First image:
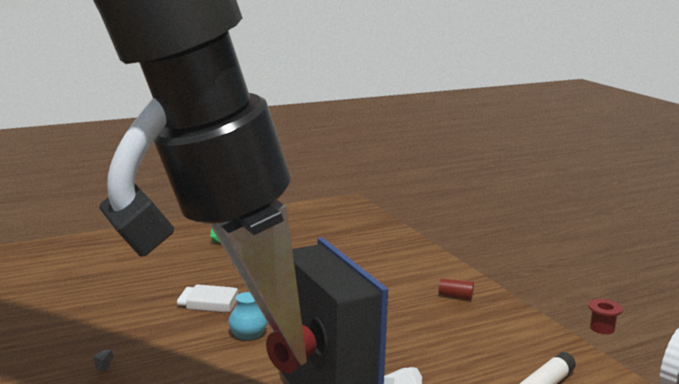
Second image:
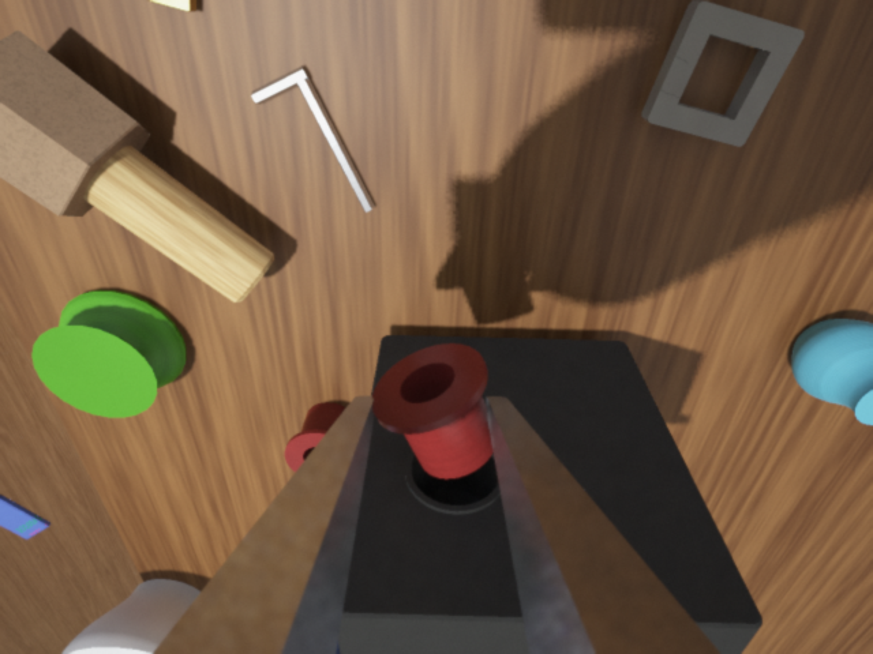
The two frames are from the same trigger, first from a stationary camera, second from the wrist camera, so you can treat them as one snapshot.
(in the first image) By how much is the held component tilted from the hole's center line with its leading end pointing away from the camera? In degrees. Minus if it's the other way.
18
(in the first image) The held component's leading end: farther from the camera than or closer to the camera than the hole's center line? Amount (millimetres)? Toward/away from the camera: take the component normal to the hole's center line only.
0.1 mm farther
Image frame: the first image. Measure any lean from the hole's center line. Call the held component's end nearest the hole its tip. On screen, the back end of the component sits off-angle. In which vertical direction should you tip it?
Up
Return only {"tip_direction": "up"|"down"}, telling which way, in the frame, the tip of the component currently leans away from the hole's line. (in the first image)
{"tip_direction": "up"}
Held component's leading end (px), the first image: (304, 339)
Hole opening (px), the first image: (316, 337)
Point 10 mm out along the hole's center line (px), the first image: (303, 340)
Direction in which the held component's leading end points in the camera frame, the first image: [0.66, -0.25, 0.71]
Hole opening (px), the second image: (455, 468)
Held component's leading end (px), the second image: (457, 444)
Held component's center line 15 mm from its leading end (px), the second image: (436, 402)
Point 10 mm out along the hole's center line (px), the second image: (457, 441)
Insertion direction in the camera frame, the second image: [-0.02, 0.83, 0.56]
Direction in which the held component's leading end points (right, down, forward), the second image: [0.35, 0.79, 0.51]
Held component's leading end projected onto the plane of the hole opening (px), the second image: (456, 468)
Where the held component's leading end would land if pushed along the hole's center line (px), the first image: (316, 337)
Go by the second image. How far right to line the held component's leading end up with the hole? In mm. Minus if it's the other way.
-0.2
